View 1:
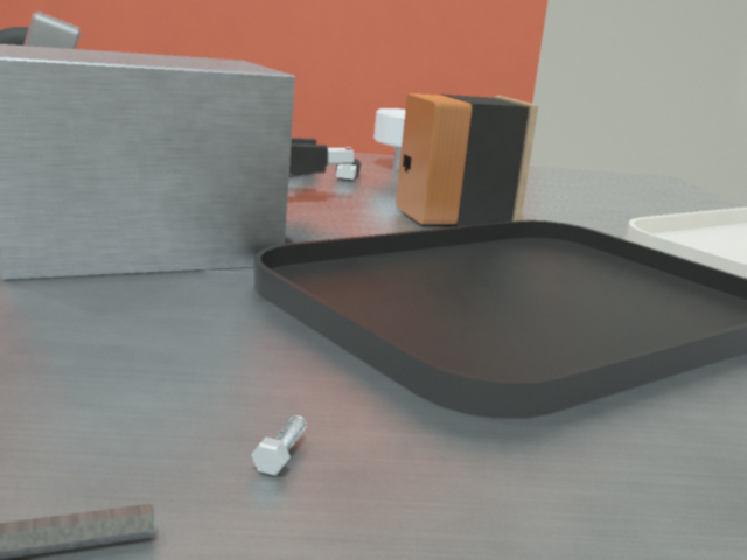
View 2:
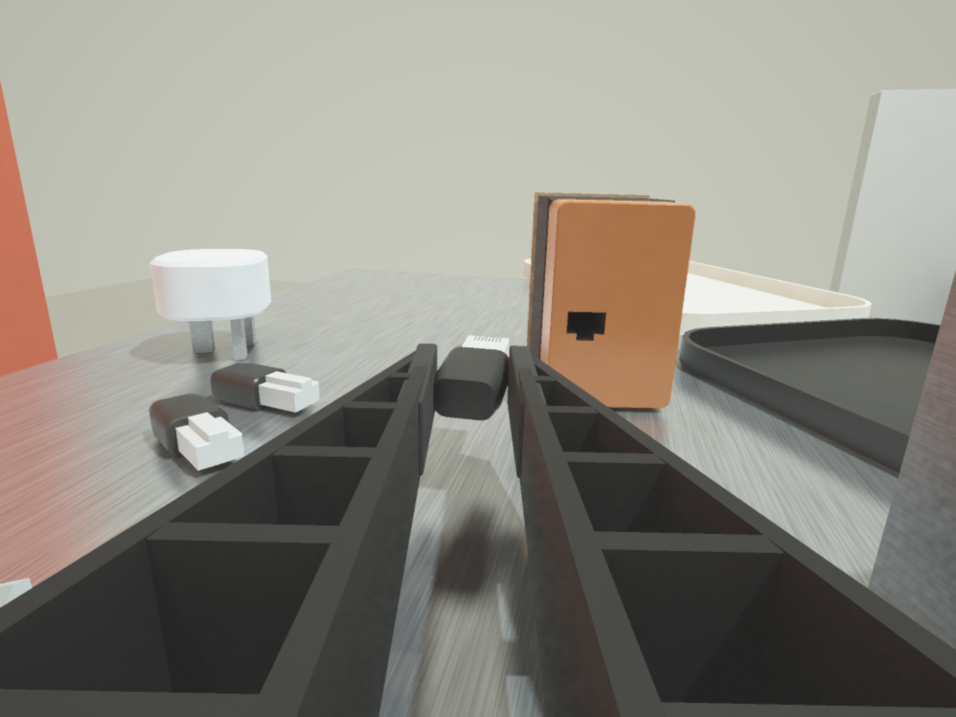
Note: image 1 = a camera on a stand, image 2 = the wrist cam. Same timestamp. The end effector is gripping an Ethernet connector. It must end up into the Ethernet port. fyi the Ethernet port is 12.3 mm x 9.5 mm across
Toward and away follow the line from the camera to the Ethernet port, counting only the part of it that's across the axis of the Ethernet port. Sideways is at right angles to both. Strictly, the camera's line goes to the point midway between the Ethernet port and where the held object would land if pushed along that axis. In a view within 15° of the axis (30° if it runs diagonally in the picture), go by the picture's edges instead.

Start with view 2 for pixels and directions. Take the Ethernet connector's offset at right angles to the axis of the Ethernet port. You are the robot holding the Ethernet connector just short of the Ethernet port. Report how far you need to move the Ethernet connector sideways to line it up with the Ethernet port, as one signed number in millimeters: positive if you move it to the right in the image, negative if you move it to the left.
+29.8 mm

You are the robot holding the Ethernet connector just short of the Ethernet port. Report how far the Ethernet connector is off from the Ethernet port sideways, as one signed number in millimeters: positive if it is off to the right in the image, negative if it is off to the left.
-29.8 mm
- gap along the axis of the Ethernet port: 22.5 mm
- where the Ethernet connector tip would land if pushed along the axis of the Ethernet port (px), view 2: [487, 328]
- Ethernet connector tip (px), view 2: [488, 347]
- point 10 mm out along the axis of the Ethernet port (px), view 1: [390, 161]
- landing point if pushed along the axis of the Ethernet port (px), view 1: [387, 156]
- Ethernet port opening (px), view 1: [407, 162]
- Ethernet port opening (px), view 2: [586, 323]
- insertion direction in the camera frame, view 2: [0.00, -0.30, 0.95]
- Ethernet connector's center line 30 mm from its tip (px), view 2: [467, 391]

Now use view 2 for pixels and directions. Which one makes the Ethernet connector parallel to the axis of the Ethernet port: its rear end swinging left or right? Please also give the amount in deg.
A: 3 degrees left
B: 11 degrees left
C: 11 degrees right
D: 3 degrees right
C
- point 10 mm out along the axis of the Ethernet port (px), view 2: [592, 330]
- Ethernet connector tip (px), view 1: [352, 155]
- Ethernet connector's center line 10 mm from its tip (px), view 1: [335, 155]
